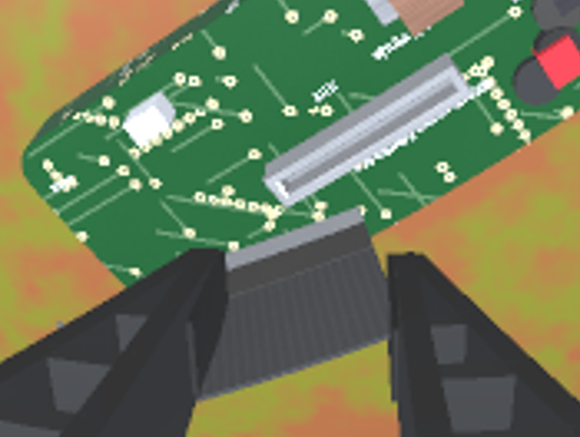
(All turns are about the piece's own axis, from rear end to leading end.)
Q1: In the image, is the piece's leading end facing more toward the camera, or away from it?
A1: Away
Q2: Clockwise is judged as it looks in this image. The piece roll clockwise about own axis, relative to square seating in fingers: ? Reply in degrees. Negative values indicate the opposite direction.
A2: -19
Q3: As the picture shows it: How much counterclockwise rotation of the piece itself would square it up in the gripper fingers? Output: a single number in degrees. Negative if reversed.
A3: -19
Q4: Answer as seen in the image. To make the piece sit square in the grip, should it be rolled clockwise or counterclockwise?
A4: Clockwise
